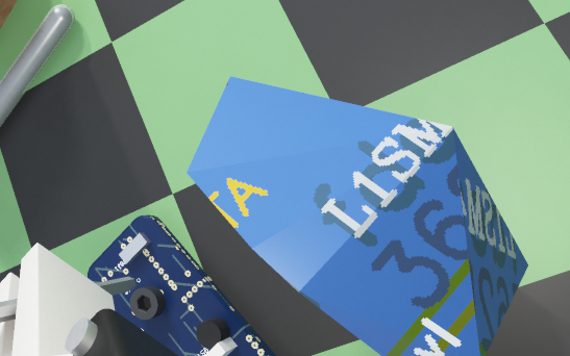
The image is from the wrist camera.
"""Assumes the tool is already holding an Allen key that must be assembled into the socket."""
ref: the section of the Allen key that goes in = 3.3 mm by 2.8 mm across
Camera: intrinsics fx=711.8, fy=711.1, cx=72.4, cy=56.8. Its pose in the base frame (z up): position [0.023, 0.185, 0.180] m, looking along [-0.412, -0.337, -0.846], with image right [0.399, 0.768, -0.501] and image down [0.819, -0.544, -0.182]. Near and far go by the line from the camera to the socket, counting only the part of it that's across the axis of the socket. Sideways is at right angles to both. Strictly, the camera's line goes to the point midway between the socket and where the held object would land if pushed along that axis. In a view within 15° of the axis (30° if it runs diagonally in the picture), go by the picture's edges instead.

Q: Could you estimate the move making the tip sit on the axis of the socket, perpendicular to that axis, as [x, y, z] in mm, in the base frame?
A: [4.3, -4.4, 0.0]
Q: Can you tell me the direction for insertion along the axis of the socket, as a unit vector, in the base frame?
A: [0.00, 0.00, -1.00]
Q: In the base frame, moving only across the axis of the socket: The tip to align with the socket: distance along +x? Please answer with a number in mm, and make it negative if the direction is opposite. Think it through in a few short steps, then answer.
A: Move down in the image ≈ 5.2 mm, along [0.97, -0.23, 0.00]
Move farther from the camera ≈ 3.4 mm, along [-0.23, -0.97, 0.00]
x: 5.2 × 0.97 + 3.4 × -0.23 = 4.3 mm
Answer: 4.3
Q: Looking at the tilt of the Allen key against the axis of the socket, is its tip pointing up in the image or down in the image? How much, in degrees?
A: 0 deg
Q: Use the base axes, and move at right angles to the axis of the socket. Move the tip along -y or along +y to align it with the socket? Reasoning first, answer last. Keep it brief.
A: Move down in the image ≈ 5.2 mm, along [0.97, -0.23, 0.00]
Move farther from the camera ≈ 3.4 mm, along [-0.23, -0.97, 0.00]
y: 5.2 × -0.23 + 3.4 × -0.97 = -4.5 mm
Answer: -y
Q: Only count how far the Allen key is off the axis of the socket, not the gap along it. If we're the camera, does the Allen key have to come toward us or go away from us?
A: away from us
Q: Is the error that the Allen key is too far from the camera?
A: No
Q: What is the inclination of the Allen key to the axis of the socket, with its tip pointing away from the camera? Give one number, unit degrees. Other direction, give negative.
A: 2
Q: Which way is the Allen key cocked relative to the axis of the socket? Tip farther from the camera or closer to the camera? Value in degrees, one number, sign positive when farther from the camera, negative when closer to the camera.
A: 2
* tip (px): (130, 283)
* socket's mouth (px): (143, 303)
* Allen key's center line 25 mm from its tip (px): (81, 294)
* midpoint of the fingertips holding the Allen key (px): (54, 292)
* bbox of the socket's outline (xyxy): [136, 295, 150, 311]
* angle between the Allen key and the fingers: 40 deg
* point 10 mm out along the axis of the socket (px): (126, 308)
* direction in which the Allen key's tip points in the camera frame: [0.47, 0.19, 0.86]
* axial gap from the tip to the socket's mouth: 11.5 mm
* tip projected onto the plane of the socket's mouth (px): (150, 279)
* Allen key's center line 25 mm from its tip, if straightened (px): (77, 294)
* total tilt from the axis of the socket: 2 deg
